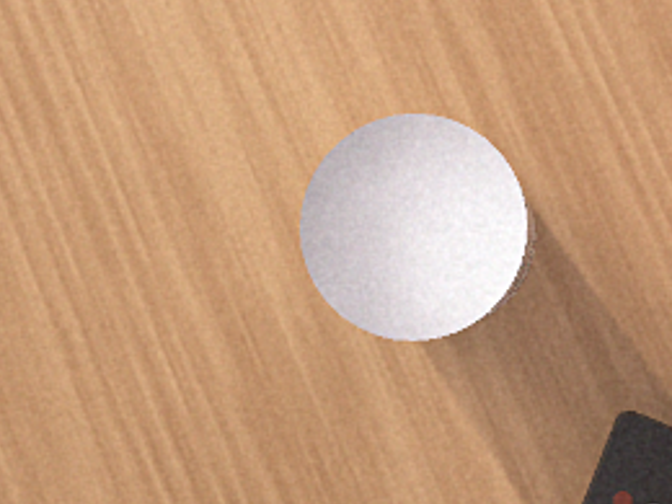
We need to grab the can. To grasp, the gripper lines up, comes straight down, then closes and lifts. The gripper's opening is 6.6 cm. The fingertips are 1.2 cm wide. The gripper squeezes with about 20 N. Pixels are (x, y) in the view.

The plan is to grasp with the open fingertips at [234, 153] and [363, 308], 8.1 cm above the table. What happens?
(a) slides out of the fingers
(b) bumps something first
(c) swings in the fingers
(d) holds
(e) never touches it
b
